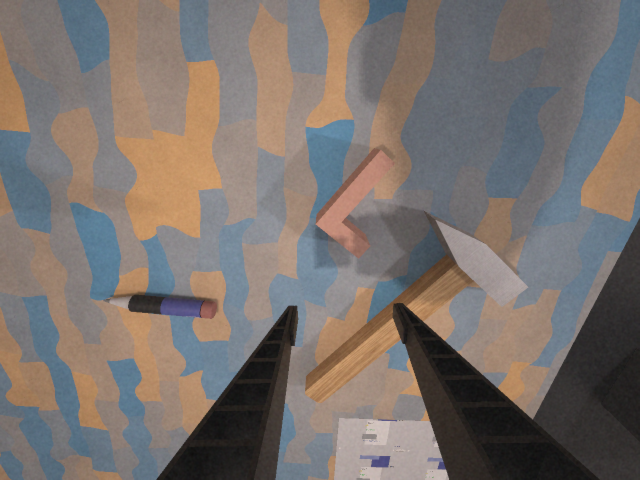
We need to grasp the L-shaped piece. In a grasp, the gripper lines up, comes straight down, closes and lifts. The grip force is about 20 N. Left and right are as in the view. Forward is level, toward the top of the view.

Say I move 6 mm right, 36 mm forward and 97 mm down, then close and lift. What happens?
It's held firmly, and lifts cleanly.

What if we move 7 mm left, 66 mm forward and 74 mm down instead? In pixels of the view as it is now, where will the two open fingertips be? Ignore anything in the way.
(294, 185) and (369, 182)

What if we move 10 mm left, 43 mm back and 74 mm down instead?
(295, 302) and (358, 301)

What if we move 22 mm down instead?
(300, 293) and (385, 291)

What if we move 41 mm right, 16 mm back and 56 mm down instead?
(353, 288) and (425, 286)

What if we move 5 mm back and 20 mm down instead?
(300, 300) and (385, 298)

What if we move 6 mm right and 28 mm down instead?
(310, 289) and (392, 286)

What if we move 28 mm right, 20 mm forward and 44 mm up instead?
(349, 334) and (482, 331)

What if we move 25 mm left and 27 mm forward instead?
(253, 274) and (353, 271)
